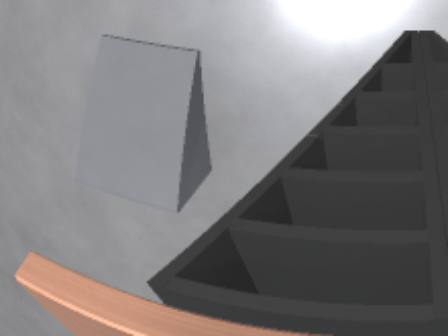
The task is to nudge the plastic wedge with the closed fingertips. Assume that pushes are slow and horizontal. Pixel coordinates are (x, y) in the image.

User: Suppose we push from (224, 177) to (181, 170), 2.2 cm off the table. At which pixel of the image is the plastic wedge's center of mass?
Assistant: (143, 131)

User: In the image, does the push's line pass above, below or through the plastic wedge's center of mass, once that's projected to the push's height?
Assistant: Below it

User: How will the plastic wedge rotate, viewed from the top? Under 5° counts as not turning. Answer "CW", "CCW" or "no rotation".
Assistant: CW
